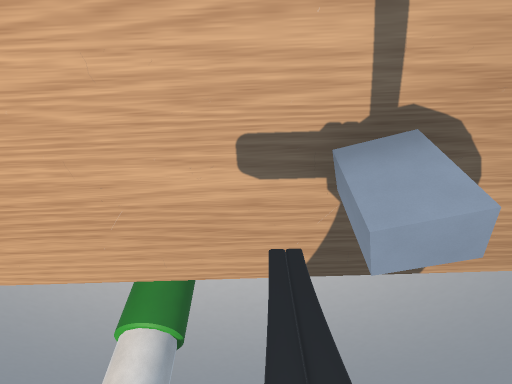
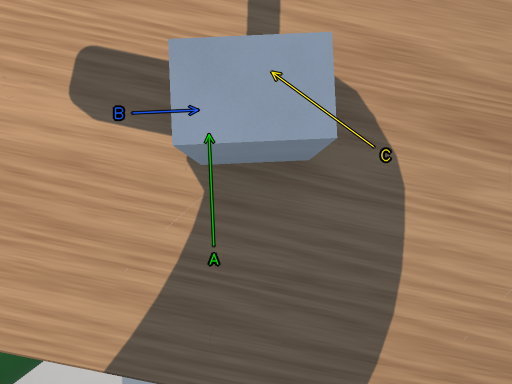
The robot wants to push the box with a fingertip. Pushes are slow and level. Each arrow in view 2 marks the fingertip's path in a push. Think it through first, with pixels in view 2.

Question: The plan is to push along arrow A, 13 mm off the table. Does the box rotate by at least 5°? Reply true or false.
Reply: Center of mass: [253, 112]
Path: [213, 245] to [209, 134]
Looking along the push, its line passes 24 mm left of the center of mass.
Pushing on the left turns it clockwise.
Answer: true
